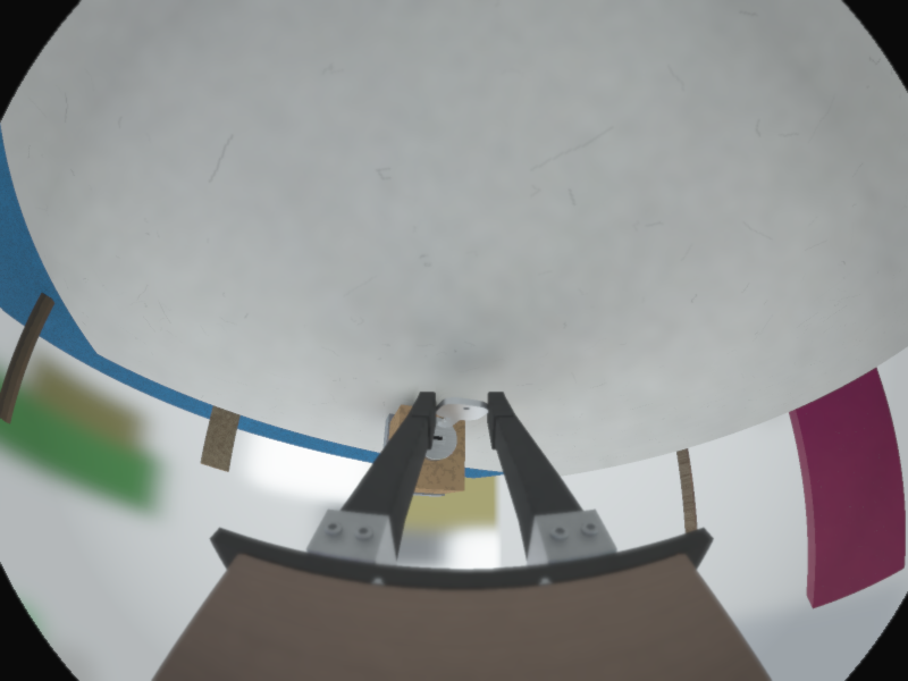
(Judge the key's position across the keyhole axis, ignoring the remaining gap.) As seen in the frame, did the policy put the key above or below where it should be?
Above
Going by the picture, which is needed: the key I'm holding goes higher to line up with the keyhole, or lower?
lower
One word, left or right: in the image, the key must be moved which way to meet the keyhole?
right
